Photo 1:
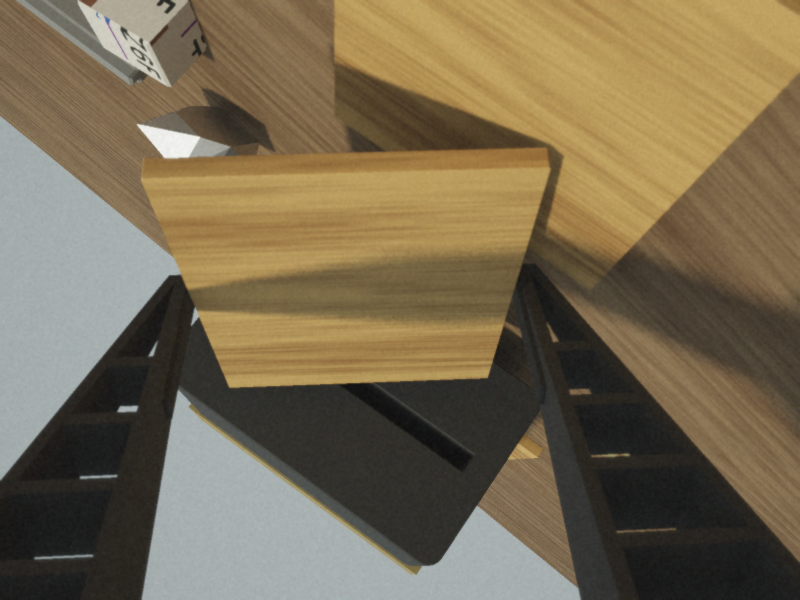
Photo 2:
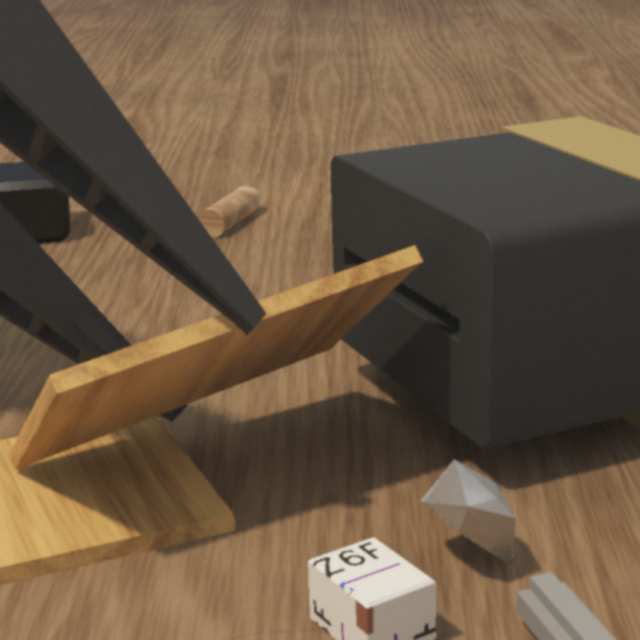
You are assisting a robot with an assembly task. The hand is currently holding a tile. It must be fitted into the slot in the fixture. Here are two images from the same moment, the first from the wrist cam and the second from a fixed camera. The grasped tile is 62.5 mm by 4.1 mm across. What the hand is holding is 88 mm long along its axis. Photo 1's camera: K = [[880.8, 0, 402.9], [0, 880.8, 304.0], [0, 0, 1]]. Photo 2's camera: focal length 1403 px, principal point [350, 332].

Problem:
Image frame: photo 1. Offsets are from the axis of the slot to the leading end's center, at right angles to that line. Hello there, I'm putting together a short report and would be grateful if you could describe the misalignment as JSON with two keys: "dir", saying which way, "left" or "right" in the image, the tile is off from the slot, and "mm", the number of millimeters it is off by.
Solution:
{"dir": "left", "mm": 2}
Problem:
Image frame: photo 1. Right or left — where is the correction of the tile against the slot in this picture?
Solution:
Right
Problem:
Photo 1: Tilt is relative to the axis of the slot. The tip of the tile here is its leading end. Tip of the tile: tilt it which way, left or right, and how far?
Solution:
2° to the left
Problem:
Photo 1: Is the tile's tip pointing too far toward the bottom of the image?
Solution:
Yes
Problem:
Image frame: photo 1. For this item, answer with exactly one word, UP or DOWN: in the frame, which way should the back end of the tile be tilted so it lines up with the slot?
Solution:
DOWN
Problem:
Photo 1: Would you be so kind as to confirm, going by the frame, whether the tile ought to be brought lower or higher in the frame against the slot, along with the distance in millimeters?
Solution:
Lower, 2 mm
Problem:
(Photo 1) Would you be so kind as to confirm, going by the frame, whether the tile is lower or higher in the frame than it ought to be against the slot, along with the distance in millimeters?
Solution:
Higher, 2 mm
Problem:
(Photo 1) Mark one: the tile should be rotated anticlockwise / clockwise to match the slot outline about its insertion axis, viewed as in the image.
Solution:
clockwise
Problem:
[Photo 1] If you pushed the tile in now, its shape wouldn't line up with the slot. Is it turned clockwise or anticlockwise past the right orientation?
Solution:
It's turned anticlockwise past it.
